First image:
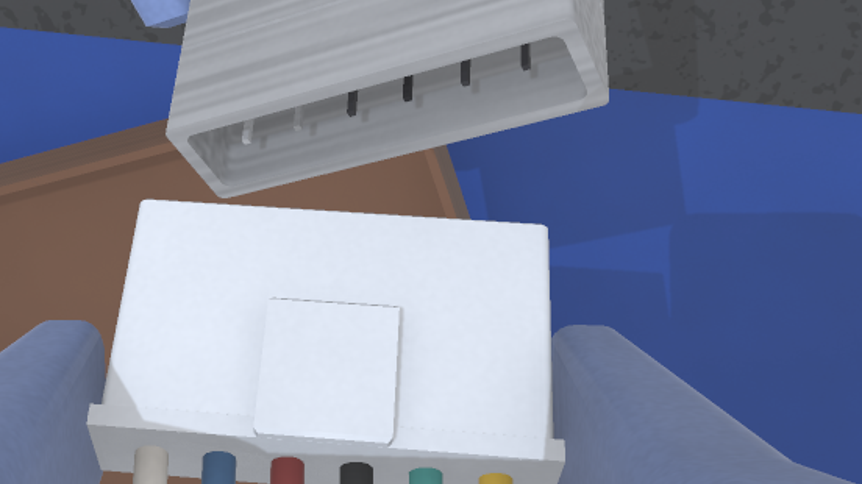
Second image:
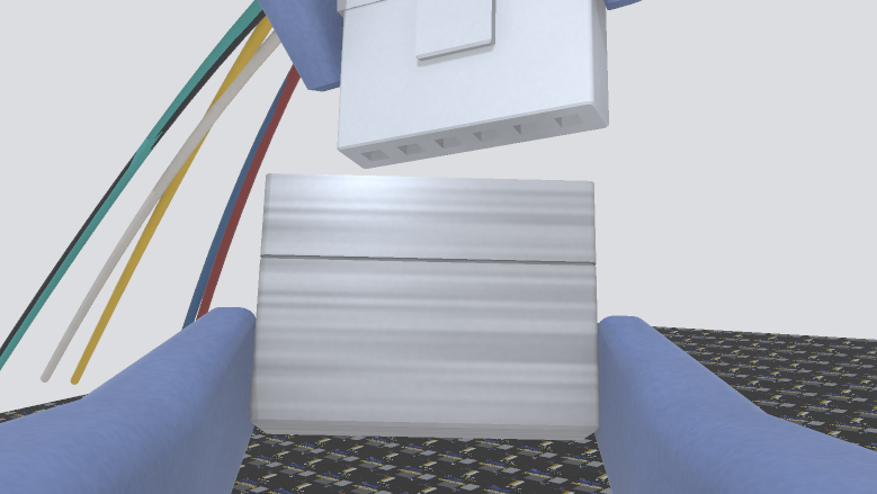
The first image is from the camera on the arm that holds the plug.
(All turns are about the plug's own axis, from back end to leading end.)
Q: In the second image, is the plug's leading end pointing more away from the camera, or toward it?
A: toward

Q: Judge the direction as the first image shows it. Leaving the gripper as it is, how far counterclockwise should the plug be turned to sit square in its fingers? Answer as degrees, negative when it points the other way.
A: 0

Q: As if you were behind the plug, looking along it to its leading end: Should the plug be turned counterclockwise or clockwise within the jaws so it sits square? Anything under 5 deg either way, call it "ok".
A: ok
